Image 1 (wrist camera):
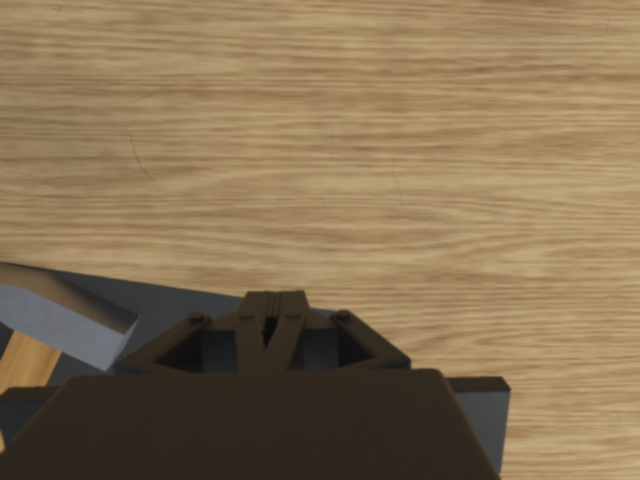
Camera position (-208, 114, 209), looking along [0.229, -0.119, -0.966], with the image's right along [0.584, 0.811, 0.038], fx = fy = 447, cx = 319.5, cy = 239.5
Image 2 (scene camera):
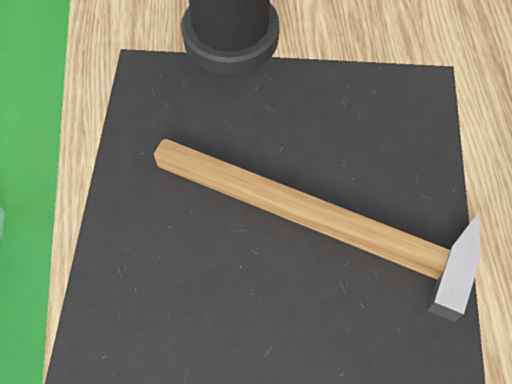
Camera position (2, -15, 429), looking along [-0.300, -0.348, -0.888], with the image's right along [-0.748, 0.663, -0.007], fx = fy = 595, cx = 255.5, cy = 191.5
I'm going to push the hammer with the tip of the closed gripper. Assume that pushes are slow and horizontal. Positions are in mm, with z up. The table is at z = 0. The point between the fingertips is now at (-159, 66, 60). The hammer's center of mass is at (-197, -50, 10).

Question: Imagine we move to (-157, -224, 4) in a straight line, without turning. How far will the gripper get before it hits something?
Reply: About 236 mm
